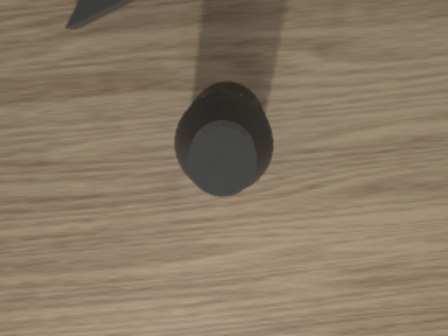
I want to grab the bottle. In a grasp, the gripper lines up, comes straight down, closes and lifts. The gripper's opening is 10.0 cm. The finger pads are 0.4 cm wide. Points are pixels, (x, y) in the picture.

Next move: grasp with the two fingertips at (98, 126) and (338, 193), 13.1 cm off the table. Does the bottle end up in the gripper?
Yes
